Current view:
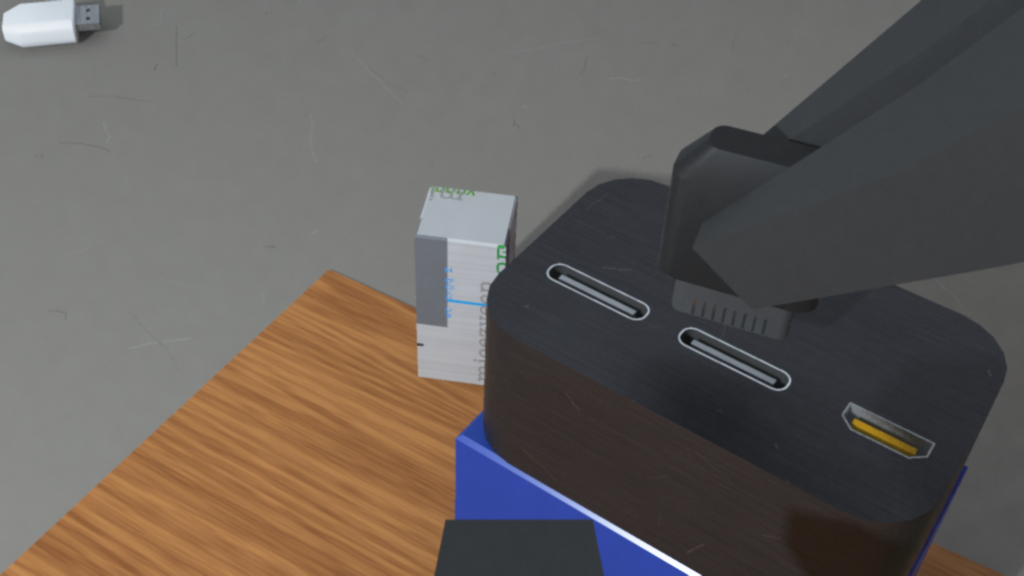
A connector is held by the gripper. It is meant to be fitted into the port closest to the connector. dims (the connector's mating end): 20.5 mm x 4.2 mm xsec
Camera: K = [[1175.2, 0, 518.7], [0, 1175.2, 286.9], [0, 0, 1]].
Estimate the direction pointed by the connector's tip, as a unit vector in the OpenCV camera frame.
[-0.04, 0.73, 0.68]
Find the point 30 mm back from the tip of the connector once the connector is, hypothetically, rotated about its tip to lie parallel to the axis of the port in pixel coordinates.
[760, 180]
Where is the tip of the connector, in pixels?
[729, 318]
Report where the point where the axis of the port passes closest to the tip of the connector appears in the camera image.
[742, 323]
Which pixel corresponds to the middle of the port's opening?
[733, 358]
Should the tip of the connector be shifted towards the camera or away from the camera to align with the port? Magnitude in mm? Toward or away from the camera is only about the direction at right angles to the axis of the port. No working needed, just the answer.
Towards, 0.7 mm
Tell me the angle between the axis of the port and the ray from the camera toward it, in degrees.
45°
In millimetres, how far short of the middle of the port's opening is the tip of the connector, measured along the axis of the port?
8.7 mm
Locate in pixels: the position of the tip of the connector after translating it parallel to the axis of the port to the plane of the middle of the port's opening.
[721, 352]
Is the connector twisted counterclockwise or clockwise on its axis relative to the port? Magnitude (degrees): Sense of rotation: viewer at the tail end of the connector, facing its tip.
Counterclockwise, 14°
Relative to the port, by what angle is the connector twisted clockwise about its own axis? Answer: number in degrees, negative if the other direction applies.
-14
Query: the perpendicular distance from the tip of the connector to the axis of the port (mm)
2.4 mm
